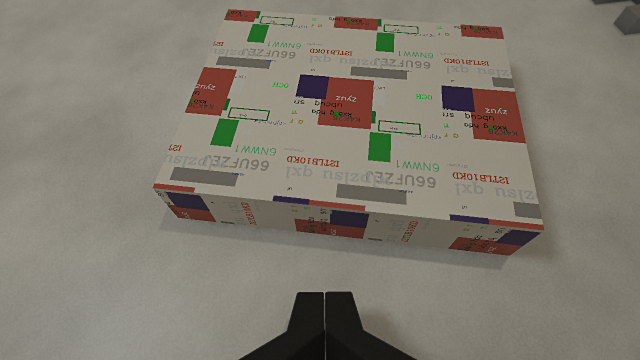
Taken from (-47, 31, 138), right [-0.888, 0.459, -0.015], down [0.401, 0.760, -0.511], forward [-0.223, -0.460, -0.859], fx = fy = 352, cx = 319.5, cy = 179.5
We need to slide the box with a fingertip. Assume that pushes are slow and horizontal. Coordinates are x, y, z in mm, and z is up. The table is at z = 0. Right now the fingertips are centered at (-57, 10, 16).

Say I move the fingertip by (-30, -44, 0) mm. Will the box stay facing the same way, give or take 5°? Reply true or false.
true

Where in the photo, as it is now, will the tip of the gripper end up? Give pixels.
(339, 171)

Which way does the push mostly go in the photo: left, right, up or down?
up

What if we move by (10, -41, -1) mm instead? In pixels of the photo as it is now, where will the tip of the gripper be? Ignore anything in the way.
(251, 219)

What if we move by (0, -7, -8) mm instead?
(315, 293)
